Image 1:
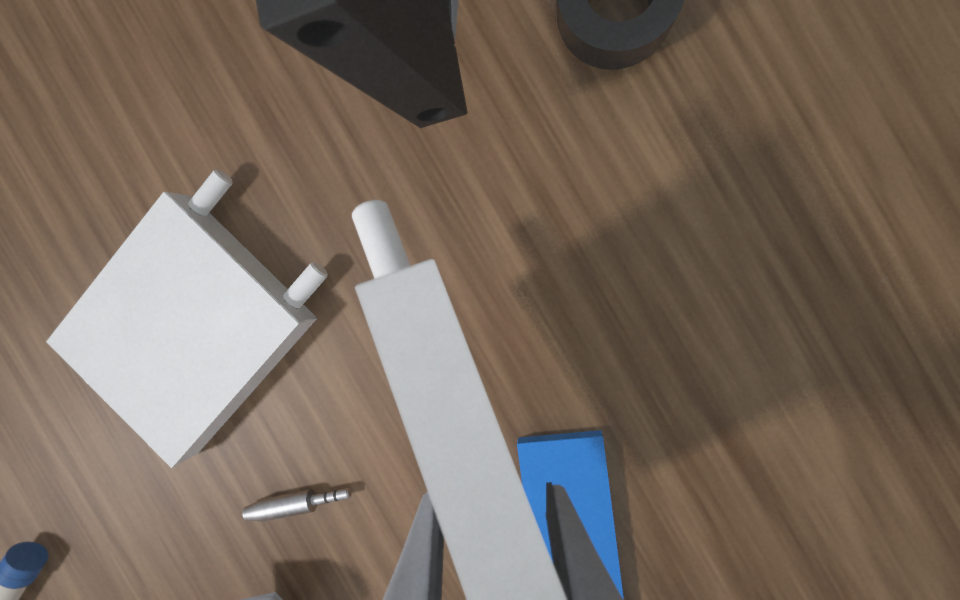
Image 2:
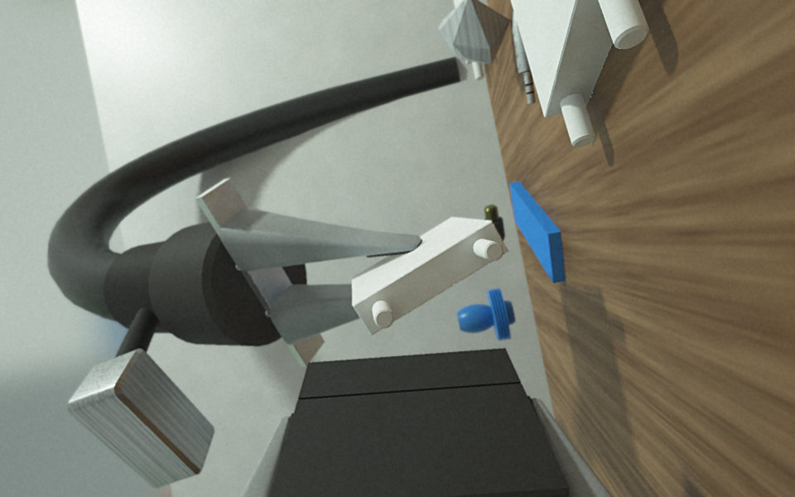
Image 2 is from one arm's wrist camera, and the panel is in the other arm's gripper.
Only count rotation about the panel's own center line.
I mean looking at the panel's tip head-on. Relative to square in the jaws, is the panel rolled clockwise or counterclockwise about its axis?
Counterclockwise
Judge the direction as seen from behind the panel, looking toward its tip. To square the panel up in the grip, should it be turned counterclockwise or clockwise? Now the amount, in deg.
6° counterclockwise
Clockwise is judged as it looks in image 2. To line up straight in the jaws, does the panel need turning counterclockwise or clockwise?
Clockwise
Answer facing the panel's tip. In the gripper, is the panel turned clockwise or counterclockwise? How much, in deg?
6° counterclockwise
